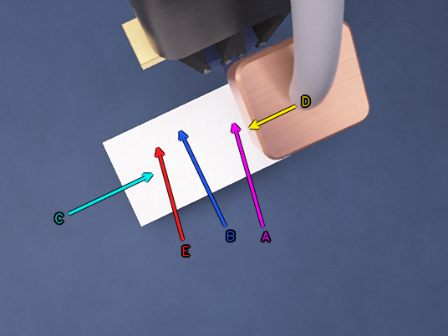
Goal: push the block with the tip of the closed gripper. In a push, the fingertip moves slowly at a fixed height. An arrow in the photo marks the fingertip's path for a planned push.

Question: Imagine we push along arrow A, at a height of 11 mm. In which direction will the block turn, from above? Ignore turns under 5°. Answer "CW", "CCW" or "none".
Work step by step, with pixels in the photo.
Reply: The push goes from (262, 226) to (234, 124).
In the photo, it goes mostly up.
The center of mass is at (199, 152).
The push's line passes right of the center of mass.
Pushing up, right of the center of mass, turns it counterclockwise.
Answer: CCW
